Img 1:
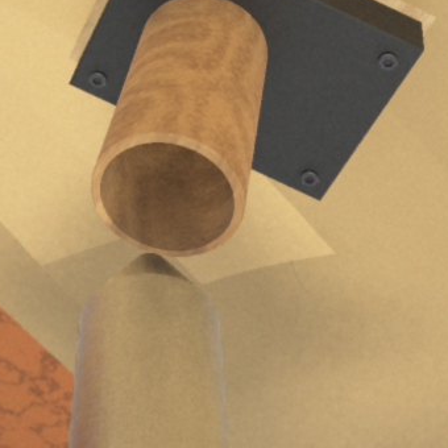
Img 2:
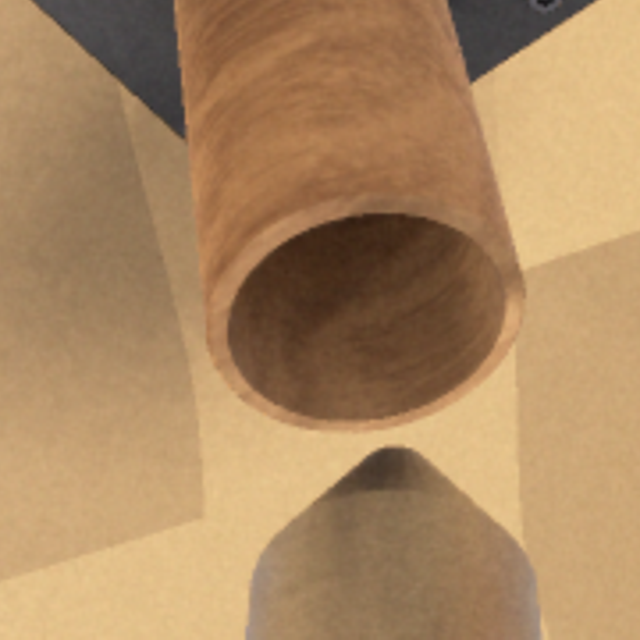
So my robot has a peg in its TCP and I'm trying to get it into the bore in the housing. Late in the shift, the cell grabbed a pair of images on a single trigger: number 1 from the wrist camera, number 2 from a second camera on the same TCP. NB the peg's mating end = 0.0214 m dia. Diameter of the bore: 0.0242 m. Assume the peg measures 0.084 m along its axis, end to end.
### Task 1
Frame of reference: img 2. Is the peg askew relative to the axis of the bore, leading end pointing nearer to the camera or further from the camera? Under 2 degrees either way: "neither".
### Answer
further
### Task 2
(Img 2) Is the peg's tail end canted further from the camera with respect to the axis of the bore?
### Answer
no
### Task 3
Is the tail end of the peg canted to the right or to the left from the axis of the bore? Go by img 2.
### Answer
left
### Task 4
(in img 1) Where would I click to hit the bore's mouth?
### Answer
x=166, y=198
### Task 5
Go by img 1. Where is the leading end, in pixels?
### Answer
x=149, y=266
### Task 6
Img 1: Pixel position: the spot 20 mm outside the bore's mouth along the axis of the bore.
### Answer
x=146, y=279
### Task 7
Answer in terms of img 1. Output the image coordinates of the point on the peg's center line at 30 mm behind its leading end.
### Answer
x=148, y=423
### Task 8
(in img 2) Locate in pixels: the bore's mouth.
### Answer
x=367, y=320
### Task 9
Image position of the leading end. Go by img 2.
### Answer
x=395, y=474
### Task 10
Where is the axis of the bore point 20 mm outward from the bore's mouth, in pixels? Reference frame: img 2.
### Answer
x=401, y=503
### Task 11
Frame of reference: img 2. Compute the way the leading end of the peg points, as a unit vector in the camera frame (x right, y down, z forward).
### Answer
[0.01, -0.44, 0.90]
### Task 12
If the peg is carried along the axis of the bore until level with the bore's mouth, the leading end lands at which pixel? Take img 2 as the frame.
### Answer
x=367, y=320
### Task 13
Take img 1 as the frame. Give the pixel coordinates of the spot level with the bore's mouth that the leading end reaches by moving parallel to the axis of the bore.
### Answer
x=166, y=198
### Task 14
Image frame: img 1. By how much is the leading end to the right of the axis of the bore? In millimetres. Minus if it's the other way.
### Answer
0
